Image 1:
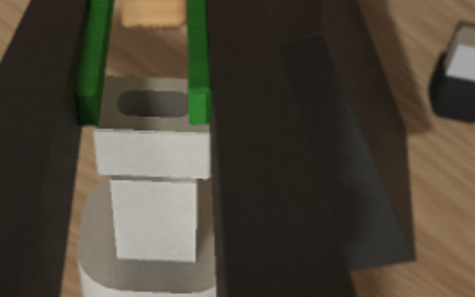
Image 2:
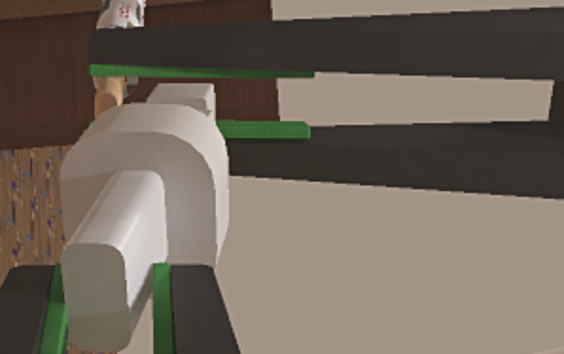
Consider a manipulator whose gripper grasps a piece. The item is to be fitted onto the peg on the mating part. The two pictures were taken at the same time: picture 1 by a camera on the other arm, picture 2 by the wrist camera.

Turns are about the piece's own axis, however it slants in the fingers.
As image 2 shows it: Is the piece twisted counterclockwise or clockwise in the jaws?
Counterclockwise
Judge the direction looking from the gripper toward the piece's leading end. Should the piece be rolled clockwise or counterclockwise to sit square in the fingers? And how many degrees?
Clockwise, 3°
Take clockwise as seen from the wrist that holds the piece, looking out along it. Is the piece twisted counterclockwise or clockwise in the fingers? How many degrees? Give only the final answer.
Counterclockwise, 3°
